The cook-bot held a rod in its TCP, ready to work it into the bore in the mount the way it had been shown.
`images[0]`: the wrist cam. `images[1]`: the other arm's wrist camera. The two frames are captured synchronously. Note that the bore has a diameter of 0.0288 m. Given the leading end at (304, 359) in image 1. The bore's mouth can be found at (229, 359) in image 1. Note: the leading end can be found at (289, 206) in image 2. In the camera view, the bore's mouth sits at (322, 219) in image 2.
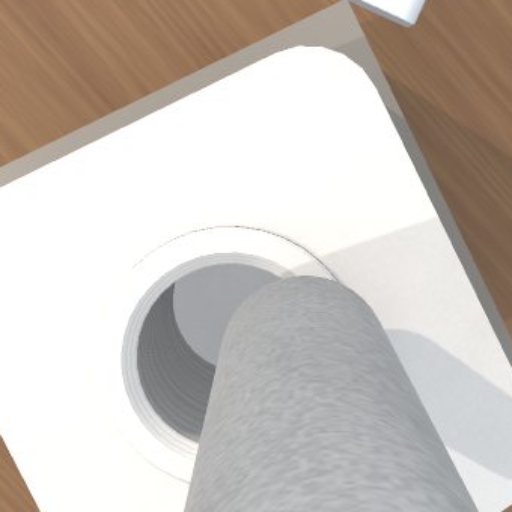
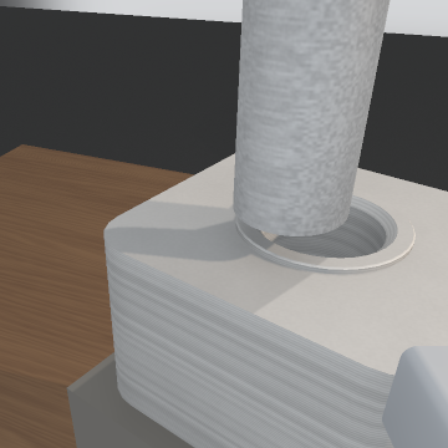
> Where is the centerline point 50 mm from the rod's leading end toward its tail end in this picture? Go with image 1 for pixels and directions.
(321, 491)

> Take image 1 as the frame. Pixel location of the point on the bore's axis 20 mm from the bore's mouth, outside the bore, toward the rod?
(219, 398)

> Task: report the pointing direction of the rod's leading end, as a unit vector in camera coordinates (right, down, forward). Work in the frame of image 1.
[-0.06, -0.04, 1.00]

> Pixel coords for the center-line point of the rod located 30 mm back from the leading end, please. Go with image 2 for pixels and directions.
(307, 60)

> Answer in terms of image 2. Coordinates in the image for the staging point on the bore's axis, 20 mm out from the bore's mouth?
(337, 135)

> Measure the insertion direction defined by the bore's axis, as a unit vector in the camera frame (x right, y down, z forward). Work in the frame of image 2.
[0.01, 0.81, 0.59]

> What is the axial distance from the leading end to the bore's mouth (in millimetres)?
6.6 mm

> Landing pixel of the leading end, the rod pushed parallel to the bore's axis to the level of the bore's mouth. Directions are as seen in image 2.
(286, 233)

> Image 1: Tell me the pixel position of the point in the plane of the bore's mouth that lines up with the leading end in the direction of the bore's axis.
(304, 348)

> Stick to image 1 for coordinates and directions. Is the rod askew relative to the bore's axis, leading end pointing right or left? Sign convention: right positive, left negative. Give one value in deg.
-1

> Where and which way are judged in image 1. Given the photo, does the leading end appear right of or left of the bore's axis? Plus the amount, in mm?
right, 11.3 mm

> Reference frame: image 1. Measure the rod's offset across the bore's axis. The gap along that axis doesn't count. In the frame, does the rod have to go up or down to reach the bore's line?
It has to go down in the frame.
